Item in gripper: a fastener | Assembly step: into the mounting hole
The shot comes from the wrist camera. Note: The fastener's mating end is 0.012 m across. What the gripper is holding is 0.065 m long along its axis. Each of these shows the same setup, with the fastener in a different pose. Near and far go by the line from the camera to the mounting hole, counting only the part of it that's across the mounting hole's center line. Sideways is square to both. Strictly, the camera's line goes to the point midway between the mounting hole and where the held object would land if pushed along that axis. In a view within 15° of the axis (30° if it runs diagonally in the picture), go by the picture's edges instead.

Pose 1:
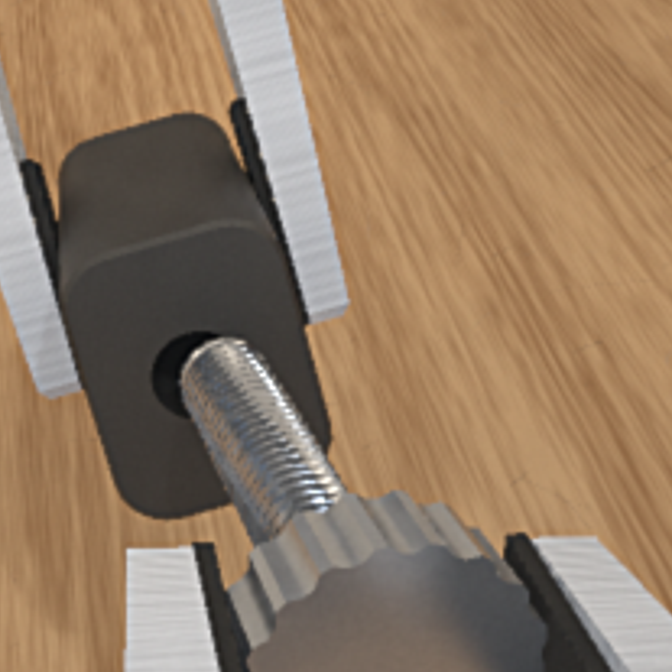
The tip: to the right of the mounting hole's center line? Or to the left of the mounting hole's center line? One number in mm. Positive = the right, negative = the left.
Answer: 3.0
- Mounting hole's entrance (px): [198, 375]
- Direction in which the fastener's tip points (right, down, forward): [-0.18, -0.25, 0.95]

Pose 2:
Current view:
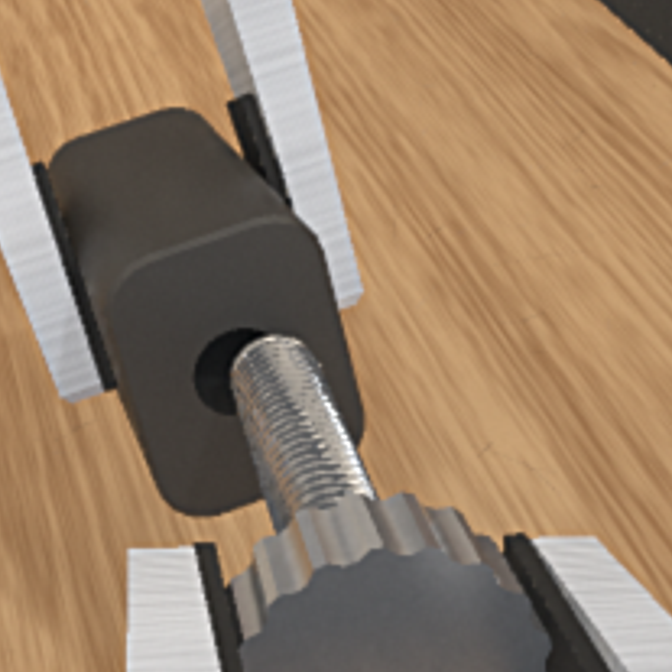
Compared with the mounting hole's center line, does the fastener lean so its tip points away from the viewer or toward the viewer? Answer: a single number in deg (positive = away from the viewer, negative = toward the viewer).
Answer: 5
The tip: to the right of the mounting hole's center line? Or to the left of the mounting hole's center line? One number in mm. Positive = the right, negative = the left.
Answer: 3.6
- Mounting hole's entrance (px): [240, 372]
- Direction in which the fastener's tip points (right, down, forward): [-0.06, -0.25, 0.97]

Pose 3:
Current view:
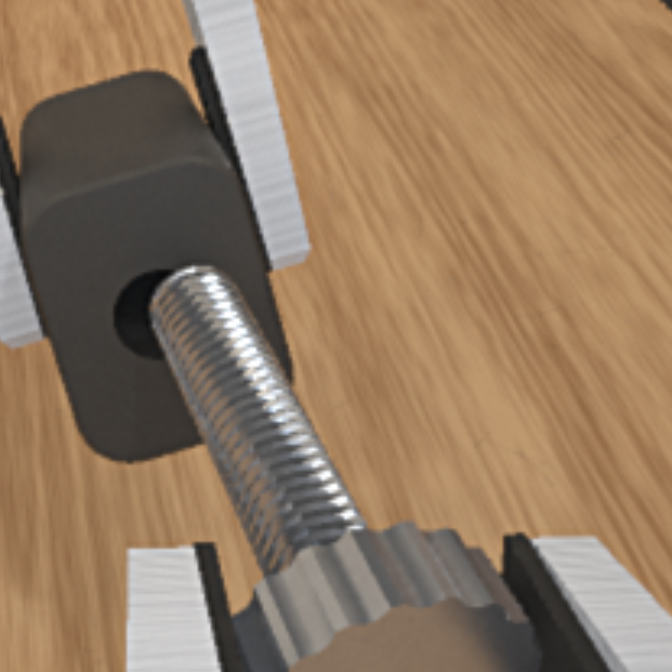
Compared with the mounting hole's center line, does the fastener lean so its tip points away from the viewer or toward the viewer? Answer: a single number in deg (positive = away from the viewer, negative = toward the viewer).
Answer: -16
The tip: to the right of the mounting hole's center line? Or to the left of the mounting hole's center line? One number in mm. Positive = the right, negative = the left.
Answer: 4.5
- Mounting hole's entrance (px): [160, 315]
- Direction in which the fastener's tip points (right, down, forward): [-0.25, -0.46, 0.85]

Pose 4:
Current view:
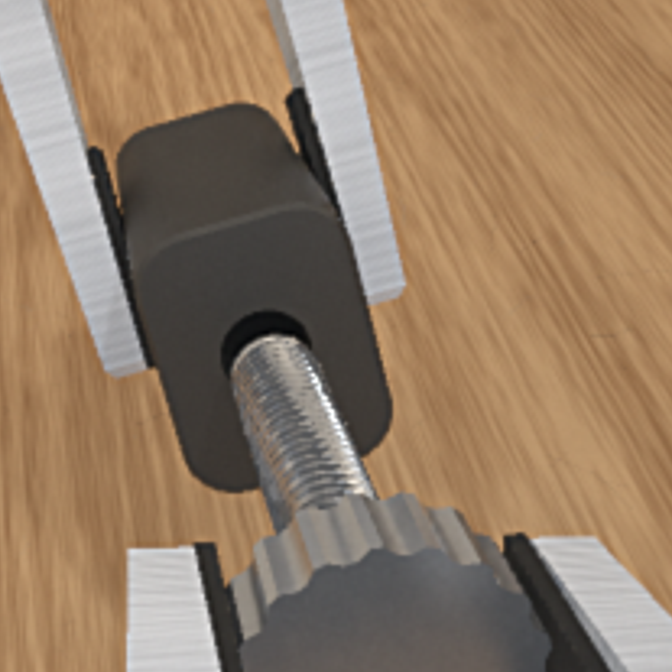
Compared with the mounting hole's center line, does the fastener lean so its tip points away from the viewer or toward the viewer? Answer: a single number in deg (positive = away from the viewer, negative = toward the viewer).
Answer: 0
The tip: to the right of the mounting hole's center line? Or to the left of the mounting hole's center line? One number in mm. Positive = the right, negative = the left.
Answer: 0.0
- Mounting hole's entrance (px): [266, 353]
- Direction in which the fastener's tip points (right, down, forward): [-0.06, -0.25, 0.97]

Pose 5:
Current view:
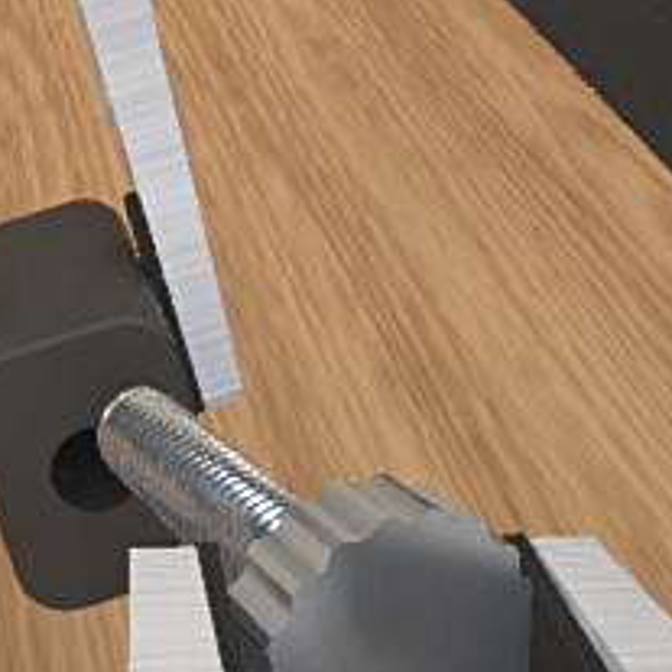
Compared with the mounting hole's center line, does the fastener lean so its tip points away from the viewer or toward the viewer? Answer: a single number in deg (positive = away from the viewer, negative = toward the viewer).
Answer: 2
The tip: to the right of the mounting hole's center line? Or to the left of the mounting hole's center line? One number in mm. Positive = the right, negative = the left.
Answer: 6.6
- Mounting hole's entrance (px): [96, 469]
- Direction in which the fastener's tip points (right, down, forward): [-0.36, -0.12, 0.92]

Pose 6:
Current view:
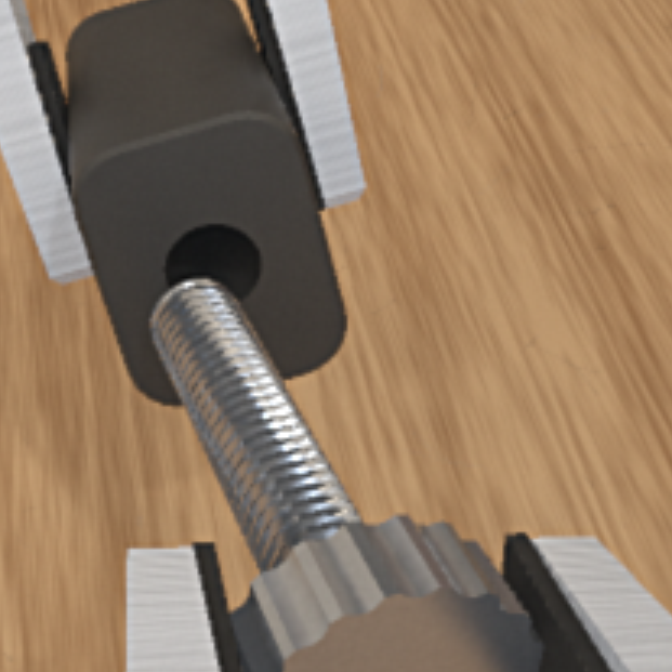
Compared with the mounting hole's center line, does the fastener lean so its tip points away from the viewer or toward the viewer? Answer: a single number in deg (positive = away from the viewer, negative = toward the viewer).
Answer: -6
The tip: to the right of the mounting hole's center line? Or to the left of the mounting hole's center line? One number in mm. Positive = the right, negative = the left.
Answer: -3.9
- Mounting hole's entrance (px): [213, 267]
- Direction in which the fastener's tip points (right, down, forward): [-0.24, -0.42, 0.87]
